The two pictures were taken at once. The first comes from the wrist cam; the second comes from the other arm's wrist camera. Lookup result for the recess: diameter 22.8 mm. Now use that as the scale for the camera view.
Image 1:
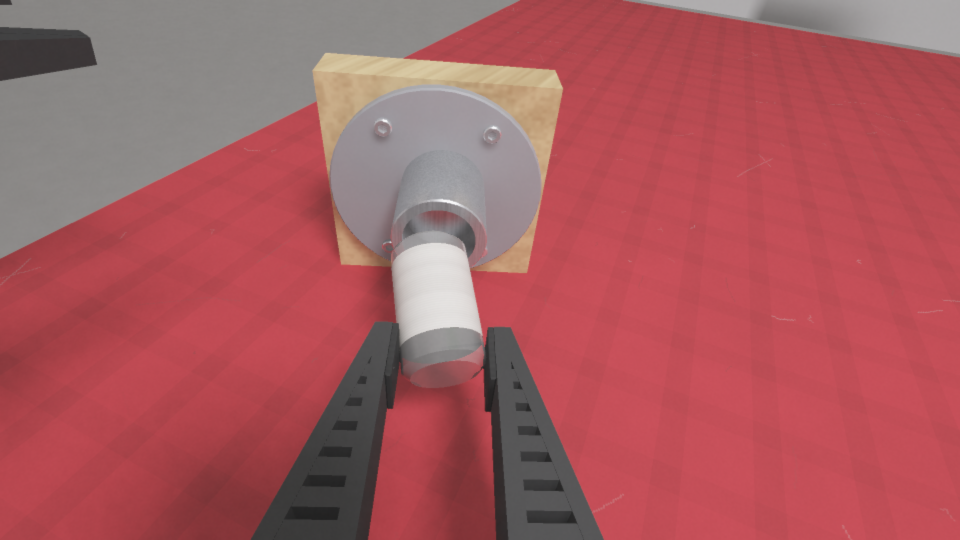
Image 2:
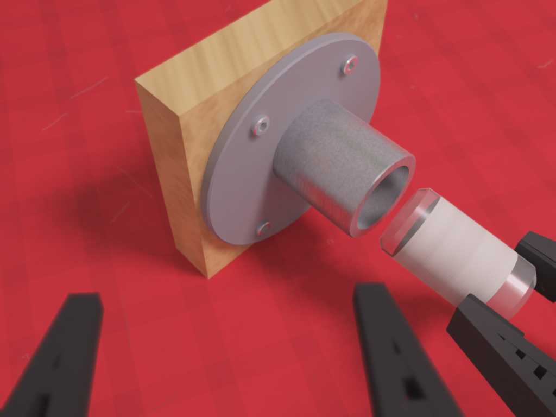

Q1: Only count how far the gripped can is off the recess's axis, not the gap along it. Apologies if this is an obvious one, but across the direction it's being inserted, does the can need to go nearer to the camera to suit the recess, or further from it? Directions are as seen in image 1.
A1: further
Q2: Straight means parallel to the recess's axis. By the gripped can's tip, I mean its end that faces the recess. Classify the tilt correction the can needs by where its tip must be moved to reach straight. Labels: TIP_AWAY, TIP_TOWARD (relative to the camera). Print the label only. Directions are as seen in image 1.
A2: TIP_AWAY
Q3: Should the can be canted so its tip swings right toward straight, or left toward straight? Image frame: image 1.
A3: Right
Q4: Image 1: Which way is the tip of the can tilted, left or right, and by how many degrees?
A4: Left, 11 degrees
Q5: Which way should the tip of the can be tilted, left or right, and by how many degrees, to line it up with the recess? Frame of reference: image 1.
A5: Right, 11 degrees
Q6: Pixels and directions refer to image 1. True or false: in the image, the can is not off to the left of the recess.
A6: False
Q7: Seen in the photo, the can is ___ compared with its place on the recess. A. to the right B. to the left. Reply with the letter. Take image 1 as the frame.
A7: B
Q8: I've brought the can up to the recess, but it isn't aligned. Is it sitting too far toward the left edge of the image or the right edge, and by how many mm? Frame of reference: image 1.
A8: The left edge, 3.1 mm
